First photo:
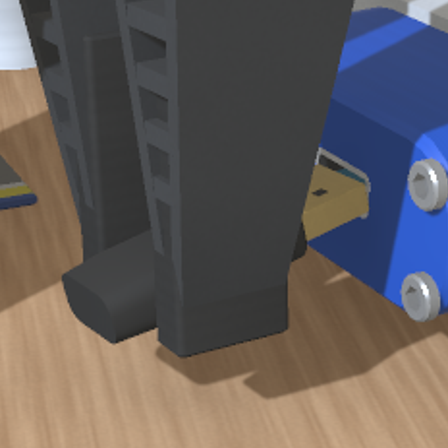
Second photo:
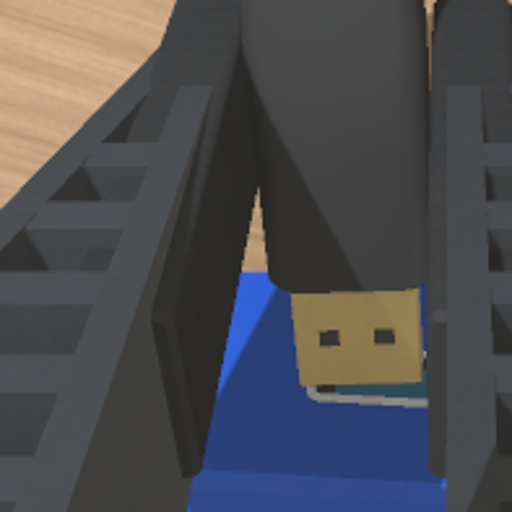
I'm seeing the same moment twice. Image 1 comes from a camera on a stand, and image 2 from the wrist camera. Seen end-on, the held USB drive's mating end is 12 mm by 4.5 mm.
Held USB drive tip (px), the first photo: (344, 186)
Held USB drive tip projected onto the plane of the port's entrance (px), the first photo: (348, 185)
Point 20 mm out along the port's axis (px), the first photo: (222, 209)
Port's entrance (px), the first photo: (341, 182)
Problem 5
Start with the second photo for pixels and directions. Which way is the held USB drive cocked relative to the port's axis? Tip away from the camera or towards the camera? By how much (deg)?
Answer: 12° towards
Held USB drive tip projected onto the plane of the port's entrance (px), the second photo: (362, 375)
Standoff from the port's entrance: 0.8 mm
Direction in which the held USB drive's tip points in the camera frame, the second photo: [0.04, 0.93, 0.38]
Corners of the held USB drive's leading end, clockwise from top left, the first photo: (318, 162), (365, 183), (370, 211), (323, 190)
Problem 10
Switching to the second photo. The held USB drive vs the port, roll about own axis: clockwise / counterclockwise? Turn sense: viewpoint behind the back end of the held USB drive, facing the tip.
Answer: Counterclockwise
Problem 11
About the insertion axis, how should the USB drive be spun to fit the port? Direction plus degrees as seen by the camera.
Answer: CW 4°
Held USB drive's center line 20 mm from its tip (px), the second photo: (348, 195)
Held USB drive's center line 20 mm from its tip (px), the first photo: (230, 241)
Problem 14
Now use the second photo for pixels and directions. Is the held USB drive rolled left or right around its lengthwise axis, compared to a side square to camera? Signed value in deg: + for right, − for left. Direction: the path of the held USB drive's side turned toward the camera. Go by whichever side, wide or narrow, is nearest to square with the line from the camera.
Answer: -7
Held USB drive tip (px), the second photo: (362, 370)
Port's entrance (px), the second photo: (381, 375)
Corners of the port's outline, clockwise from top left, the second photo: (322, 352), (446, 358), (442, 400), (314, 393)
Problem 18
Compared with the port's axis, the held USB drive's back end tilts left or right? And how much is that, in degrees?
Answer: 1° left
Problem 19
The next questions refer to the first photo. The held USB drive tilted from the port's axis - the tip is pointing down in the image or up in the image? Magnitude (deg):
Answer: 11° up
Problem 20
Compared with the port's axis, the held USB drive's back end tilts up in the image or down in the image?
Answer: Down
